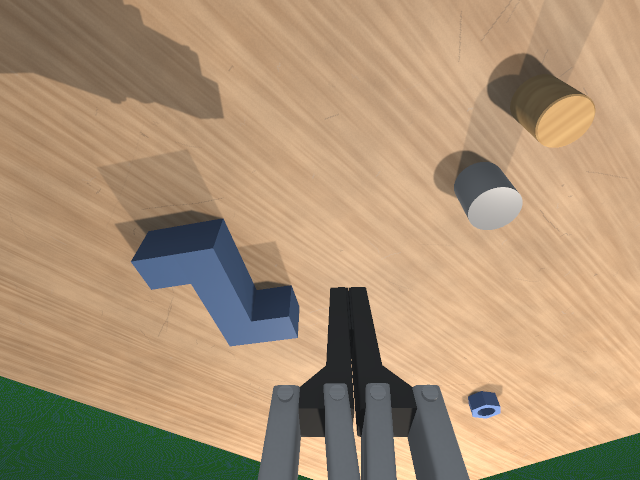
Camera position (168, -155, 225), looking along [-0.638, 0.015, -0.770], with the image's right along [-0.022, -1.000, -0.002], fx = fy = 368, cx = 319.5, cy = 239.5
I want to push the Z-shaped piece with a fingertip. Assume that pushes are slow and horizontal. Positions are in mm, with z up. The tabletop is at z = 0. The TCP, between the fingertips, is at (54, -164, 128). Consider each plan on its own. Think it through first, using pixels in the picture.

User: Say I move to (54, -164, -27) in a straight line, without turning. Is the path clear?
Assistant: Path of the gripper's tip: (347, 303) to (335, 139)
Height above the table: 128 mm to -27 mm
After 128 mm, a finger hits the table at (337, 143).
Answer: No.

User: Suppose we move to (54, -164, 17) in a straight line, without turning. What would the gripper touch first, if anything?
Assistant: Path of the gripper's tip: (347, 303) to (337, 168)
Height above the table: 128 mm to 17 mm
Nothing is in the way.
Answer: Nothing

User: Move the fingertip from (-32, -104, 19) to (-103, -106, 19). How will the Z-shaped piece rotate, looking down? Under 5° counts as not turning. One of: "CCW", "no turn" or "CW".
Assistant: Center of mass: (226, 287)
Path: (260, 269) to (272, 325)
Looking along the push, its line passes 31 mm left of the center of mass.
Pushing on the left turns it clockwise.
Answer: CW

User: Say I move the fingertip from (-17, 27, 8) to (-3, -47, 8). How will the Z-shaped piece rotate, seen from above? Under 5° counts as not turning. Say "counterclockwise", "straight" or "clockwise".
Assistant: Center of mass: (226, 287)
Path: (93, 248) to (182, 233)
Looking along the push, its line passes 54 mm left of the center of mass.
Pushing on the left turns it clockwise.
Answer: clockwise

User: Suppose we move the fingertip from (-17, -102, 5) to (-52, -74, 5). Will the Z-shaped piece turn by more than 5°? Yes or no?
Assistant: Center of mass: (226, 287)
Path: (257, 243) to (229, 274)
Looking along the push, its line passes 1 mm right of the center of mass.
The fingertip meets that side 40° from head-on, so it slides along it, and the force ends up right of the center of mass.
That turns it counterclockwise.
Answer: Yes

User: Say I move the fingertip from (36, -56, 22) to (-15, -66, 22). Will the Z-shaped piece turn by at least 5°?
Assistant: Center of mass: (226, 287)
Path: (173, 199) to (206, 256)
The line of the push goes through the center of mass.
That leaves almost no lever to turn it.
Answer: No.

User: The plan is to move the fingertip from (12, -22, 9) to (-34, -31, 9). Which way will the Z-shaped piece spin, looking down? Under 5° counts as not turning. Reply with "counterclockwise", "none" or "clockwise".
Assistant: Center of mass: (226, 287)
Path: (142, 218) to (171, 264)
Looking along the push, its line passes 39 mm right of the center of mass.
Pushing on the right turns it counterclockwise.
Answer: counterclockwise

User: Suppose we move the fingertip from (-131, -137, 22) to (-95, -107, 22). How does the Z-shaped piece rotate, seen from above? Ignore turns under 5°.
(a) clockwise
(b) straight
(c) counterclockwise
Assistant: Center of mass: (226, 287)
Path: (307, 346) to (272, 322)
The line of the push goes through the center of mass.
That leaves almost no lever to turn it.
Answer: b
